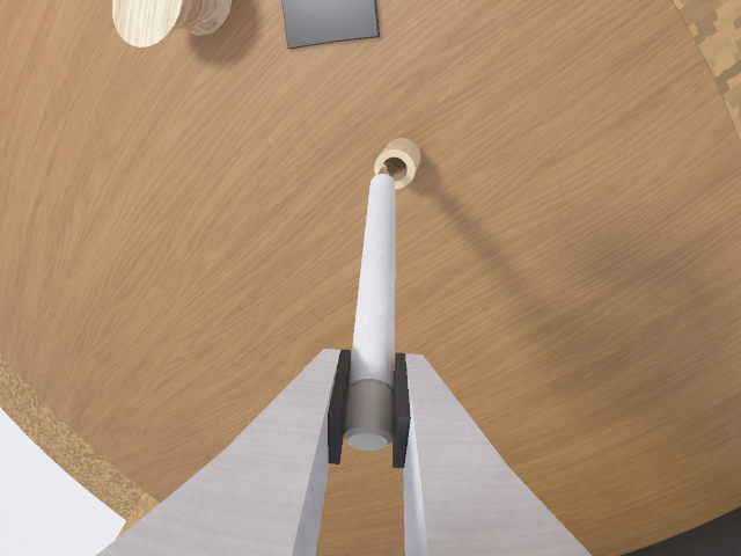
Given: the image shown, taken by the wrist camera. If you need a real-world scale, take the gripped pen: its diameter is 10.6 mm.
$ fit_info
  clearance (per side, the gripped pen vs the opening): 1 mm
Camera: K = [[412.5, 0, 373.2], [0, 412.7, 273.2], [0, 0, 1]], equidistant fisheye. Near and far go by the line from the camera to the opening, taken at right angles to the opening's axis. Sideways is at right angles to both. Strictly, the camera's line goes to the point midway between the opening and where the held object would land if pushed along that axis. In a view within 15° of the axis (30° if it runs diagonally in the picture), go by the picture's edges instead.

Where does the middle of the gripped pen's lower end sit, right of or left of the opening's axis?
left
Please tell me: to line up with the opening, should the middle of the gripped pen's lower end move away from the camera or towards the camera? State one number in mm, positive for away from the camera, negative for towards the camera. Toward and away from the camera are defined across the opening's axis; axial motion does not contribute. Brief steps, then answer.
Leading end at (384,165), opening at (394,169)
Gap along the axis ≈ 11.2 mm
Pushed straight in, it lands at (388,159)
Its miss has a component of 5.3 px towards the camera
Scale that way ≈ 1.94 px/mm
Offset = 5.3 / 1.94 = 2.7 mm
Final answer: 2.7
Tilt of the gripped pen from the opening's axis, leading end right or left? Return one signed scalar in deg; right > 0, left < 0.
-13
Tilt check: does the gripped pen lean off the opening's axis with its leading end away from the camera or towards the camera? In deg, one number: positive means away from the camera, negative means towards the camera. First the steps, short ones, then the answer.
Leading end at (384,165)
50 mm back along its center line: (380,224)
If it were straight, that would be at (357,203)
The difference has a component of 7.7 px away from the camera
At about 2.55 px/mm, that's 7.7 / 2.55 = 3.0 mm
Its rear end leans asin(3.0 / 50) = 3° that way, so its leading end points towards the camera
Final answer: -3
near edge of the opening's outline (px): (401,159)
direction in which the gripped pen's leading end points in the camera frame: [0.05, -0.64, 0.76]
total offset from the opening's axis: 5.9 mm
